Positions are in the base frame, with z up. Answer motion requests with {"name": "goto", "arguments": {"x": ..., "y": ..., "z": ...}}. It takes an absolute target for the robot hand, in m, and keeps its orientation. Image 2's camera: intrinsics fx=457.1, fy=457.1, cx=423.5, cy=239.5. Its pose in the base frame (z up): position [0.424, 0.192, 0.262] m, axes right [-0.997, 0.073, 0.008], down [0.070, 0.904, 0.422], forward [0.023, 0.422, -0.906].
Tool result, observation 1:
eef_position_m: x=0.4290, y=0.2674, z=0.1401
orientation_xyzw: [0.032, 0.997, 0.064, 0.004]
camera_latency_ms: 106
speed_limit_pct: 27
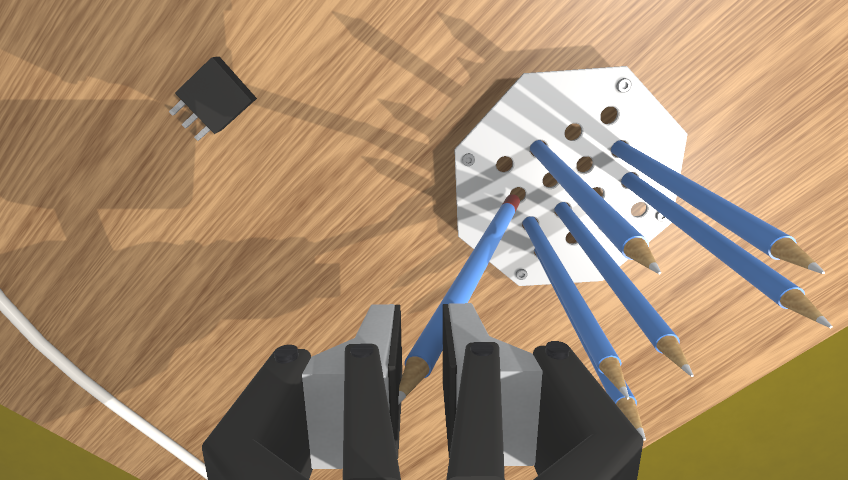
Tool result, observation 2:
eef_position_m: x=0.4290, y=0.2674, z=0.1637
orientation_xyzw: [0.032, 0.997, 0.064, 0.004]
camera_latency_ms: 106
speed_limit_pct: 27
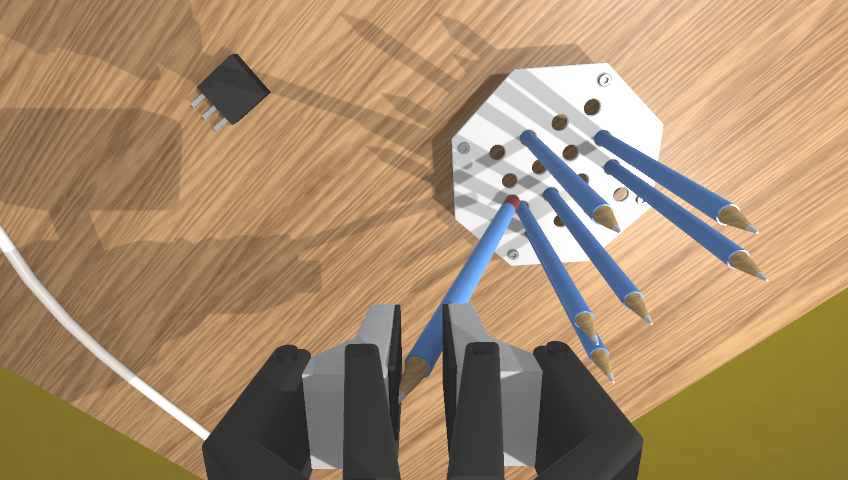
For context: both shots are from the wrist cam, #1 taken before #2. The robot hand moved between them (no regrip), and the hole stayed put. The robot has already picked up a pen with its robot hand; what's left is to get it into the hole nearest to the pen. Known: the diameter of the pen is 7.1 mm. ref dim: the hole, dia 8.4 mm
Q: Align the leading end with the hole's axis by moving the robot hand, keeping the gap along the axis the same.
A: {"name": "goto", "arguments": {"x": 0.4251, "y": 0.2676, "z": 0.1637}}

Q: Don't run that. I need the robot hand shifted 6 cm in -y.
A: {"name": "goto", "arguments": {"x": 0.4290, "y": 0.2074, "z": 0.1637}}
